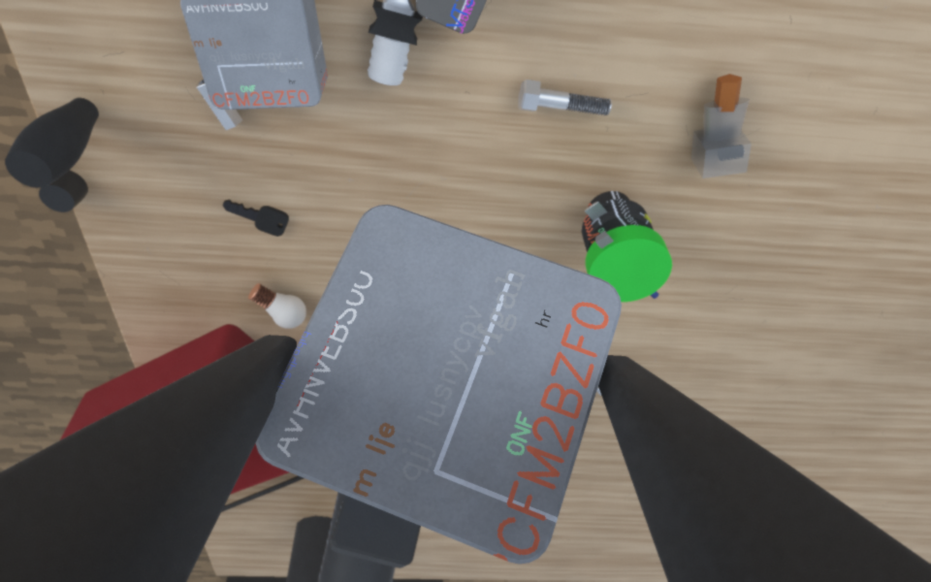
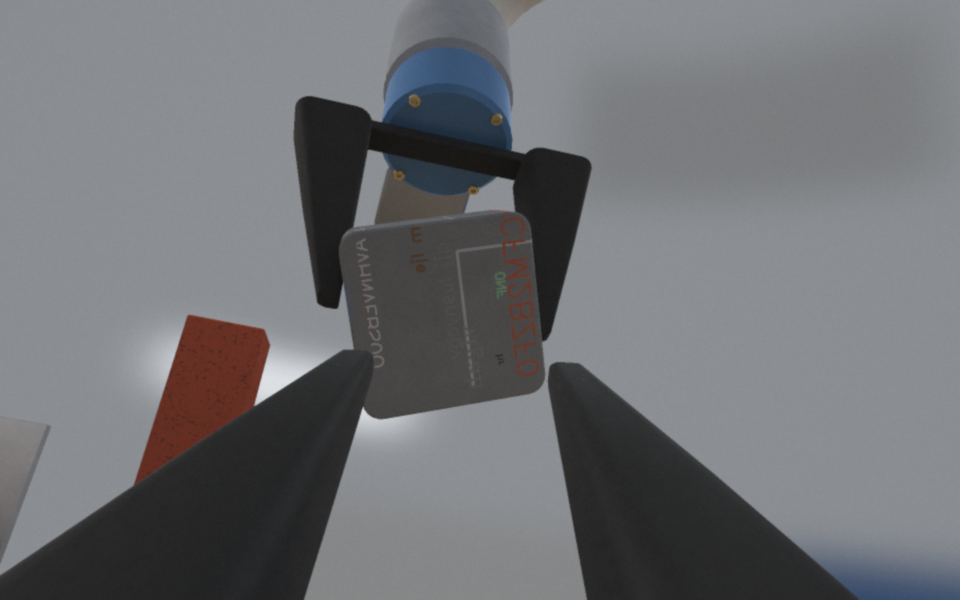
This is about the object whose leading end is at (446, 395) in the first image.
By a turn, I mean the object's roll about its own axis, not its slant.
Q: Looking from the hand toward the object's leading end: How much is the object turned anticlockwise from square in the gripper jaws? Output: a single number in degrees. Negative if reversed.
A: -18.0
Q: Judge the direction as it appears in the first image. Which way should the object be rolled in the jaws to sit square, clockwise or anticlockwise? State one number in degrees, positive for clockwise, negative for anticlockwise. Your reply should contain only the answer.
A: -18.0
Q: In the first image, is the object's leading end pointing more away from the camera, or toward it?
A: away
